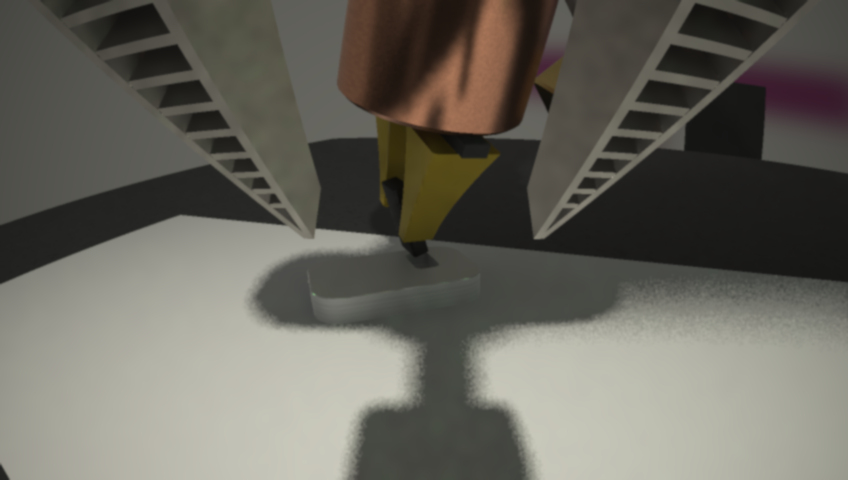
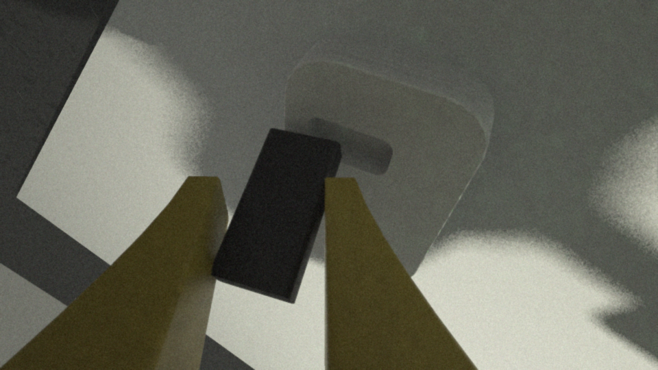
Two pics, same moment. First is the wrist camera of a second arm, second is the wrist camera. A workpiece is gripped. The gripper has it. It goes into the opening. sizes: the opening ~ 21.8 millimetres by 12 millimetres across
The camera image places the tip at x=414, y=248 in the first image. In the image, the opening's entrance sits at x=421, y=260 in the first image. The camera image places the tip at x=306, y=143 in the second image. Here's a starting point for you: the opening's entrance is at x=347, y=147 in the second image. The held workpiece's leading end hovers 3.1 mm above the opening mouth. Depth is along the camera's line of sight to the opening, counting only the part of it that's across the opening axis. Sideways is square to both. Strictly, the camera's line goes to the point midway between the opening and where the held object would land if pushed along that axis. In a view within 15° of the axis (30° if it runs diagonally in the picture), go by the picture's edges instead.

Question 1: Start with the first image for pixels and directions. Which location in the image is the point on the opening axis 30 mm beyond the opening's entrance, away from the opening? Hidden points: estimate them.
x=419, y=199

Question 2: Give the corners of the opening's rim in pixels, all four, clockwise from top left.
x=403, y=254, x=426, y=251, x=441, y=265, x=416, y=269

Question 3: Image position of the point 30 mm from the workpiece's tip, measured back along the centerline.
x=398, y=195

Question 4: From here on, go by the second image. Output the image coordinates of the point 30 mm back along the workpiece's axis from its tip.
x=262, y=260

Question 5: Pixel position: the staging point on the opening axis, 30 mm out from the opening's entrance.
x=294, y=244

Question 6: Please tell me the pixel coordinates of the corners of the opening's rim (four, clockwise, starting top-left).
x=308, y=113, x=395, y=144, x=384, y=178, x=305, y=149

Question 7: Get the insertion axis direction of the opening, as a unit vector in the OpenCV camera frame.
[0.38, -0.68, 0.62]

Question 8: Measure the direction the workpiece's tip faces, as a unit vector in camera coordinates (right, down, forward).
[0.29, -0.87, 0.40]

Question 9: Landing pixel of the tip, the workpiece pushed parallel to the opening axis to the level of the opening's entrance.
x=311, y=135

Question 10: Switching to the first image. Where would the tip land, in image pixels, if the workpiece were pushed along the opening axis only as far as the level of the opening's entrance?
x=415, y=253

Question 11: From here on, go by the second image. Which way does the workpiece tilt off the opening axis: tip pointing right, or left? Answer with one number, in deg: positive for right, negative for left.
-11

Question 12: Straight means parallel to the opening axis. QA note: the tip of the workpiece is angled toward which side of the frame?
Left

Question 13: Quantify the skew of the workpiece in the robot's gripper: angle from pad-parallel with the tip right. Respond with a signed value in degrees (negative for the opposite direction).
17

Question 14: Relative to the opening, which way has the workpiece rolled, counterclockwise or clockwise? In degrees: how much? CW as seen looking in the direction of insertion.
Counterclockwise, 6 deg

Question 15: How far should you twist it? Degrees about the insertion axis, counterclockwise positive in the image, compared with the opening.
-6

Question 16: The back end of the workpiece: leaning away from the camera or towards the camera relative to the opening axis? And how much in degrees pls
Away, 14 deg

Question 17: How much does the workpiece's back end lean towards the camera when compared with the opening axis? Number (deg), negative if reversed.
-14

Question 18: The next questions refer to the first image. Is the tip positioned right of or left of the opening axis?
Left

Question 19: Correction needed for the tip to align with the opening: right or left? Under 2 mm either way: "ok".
Right
